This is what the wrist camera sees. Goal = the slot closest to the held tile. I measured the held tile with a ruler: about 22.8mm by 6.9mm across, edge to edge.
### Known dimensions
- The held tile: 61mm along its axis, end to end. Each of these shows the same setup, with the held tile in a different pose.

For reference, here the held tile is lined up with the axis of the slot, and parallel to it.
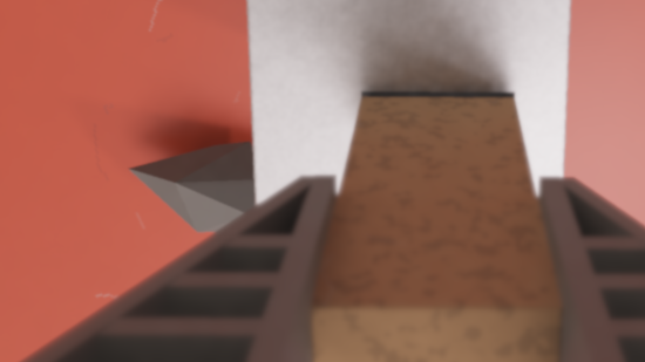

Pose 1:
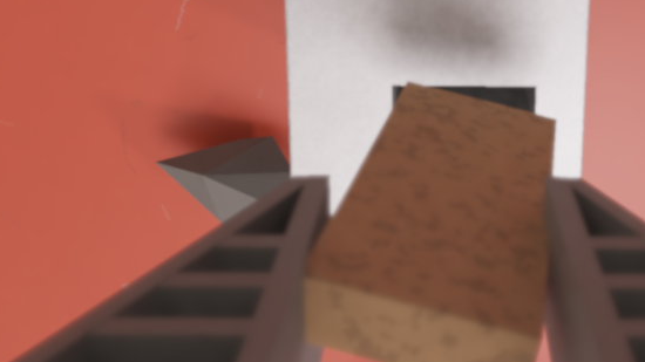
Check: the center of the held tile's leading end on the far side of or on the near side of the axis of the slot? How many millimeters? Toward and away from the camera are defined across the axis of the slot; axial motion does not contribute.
2 mm to the near side
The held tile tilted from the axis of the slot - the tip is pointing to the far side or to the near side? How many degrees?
1° to the far side
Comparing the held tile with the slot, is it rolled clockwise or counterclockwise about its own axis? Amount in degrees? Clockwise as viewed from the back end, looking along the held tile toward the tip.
12° clockwise
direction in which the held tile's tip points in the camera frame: [0.12, -0.25, 0.96]

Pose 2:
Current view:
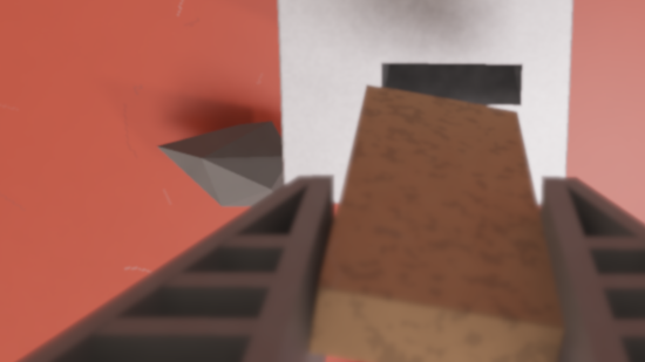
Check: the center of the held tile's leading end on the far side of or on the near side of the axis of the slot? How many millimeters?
0 mm
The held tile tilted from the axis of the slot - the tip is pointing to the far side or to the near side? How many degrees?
0°
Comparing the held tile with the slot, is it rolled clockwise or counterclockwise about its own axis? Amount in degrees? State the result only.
10° clockwise
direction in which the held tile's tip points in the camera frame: [-0.01, -0.26, 0.97]
